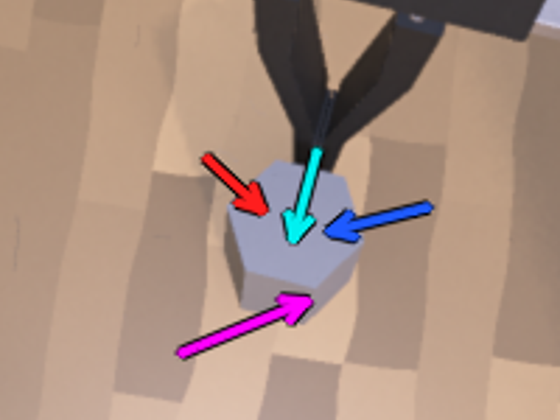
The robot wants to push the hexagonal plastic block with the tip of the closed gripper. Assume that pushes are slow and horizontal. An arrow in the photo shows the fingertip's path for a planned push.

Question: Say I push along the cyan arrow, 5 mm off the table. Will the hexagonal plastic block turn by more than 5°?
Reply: No
